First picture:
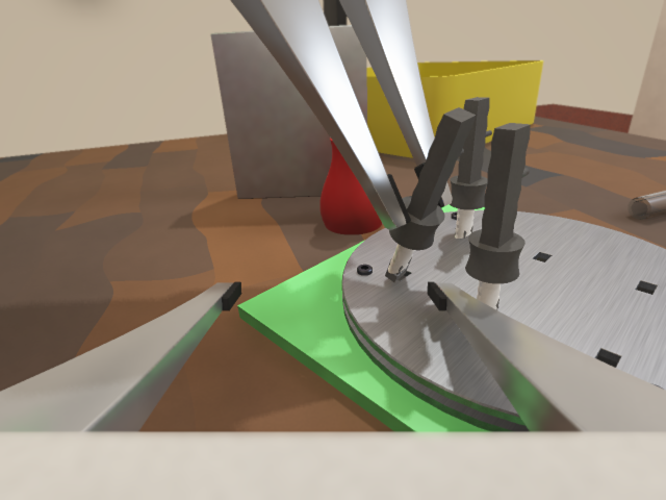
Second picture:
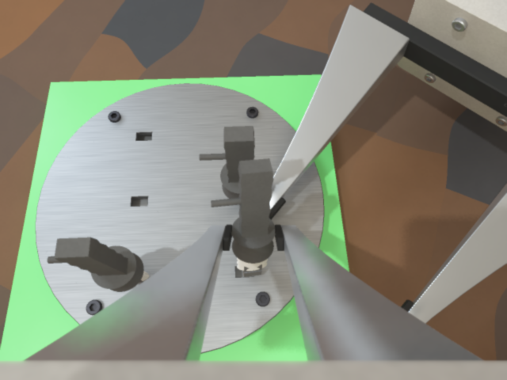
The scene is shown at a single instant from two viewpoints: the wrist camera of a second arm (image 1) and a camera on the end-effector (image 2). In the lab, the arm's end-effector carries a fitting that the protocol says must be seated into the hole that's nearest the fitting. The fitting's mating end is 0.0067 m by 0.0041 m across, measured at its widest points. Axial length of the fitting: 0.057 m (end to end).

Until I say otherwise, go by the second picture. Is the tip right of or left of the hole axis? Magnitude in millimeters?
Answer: 3 mm right
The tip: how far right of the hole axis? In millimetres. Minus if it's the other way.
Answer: 3
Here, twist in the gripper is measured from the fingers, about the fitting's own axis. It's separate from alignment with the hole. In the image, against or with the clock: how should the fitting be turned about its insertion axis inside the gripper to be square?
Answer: with the clock
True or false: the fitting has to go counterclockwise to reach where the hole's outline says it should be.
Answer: False.
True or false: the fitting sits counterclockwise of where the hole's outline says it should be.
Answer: True.
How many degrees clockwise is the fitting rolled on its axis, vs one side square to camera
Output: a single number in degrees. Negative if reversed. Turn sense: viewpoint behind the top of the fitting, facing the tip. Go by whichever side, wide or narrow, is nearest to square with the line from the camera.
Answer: -10
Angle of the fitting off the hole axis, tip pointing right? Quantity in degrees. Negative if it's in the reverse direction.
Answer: 0
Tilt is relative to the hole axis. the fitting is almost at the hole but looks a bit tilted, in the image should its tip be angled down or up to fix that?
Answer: its tip should be angled up.
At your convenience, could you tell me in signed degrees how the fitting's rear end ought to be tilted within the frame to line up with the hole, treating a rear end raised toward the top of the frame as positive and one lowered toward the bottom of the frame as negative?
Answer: -20°
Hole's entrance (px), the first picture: [400, 274]
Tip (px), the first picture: [394, 275]
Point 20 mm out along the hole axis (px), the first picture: [402, 220]
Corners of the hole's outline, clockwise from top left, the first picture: [389, 276], [401, 268], [412, 272], [399, 280]
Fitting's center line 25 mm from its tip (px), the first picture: [418, 217]
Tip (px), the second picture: [251, 271]
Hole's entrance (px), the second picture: [244, 271]
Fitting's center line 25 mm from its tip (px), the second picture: [253, 234]
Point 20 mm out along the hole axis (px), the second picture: [244, 262]
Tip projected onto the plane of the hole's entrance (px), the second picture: [251, 271]
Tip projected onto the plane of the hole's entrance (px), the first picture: [394, 277]
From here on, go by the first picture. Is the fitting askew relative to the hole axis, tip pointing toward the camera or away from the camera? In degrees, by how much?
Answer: 13 degrees away
